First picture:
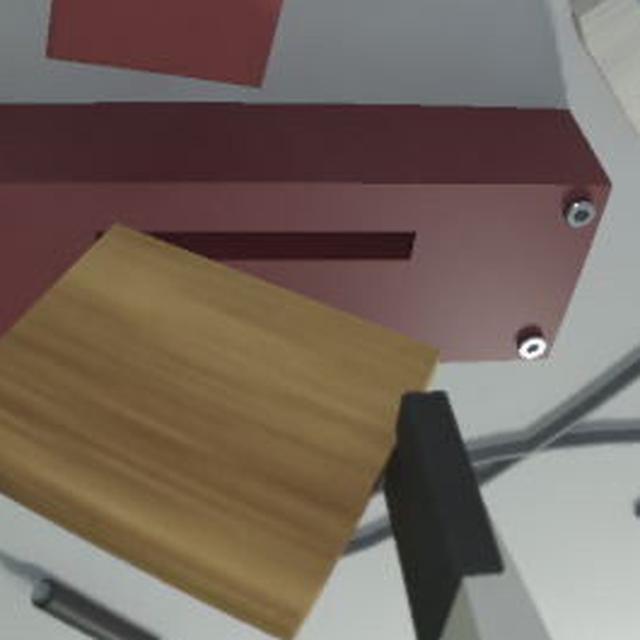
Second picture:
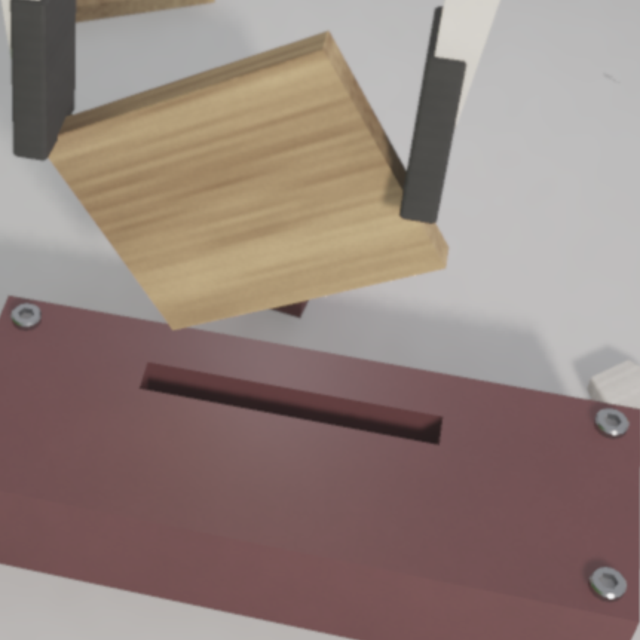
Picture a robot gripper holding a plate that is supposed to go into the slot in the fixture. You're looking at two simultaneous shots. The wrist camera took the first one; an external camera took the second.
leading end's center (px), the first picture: [269, 295]
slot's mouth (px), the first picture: [257, 246]
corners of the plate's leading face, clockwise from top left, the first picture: [116, 222], [442, 348], [434, 374], [117, 247]
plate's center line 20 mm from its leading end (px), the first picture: [204, 382]
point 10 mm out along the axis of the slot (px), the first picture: [261, 286]
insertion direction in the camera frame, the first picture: [0.00, -0.64, 0.77]
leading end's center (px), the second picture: [305, 291]
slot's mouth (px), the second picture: [289, 402]
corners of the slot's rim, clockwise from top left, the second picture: [147, 361], [443, 416], [439, 445], [139, 388]
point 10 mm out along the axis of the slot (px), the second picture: [293, 368]
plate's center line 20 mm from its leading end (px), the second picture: [254, 212]
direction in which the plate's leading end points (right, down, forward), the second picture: [0.50, 0.69, 0.52]
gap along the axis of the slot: 21.1 mm
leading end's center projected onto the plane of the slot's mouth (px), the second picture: [296, 366]
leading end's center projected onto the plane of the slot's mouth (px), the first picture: [259, 206]
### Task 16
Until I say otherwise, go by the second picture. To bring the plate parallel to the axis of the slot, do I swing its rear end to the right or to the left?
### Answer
right
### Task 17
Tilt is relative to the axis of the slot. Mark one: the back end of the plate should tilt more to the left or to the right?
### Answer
right
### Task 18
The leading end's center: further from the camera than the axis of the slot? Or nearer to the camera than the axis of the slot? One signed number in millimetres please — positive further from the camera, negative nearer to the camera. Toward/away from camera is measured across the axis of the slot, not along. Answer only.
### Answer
8.9
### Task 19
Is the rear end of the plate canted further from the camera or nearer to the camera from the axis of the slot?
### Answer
further
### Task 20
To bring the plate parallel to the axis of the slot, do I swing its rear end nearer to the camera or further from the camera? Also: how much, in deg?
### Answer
nearer, 3.7°
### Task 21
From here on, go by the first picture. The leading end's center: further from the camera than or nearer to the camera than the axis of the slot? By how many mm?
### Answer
nearer, 8.8 mm
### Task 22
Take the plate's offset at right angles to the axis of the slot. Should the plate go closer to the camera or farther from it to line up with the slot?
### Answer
Farther
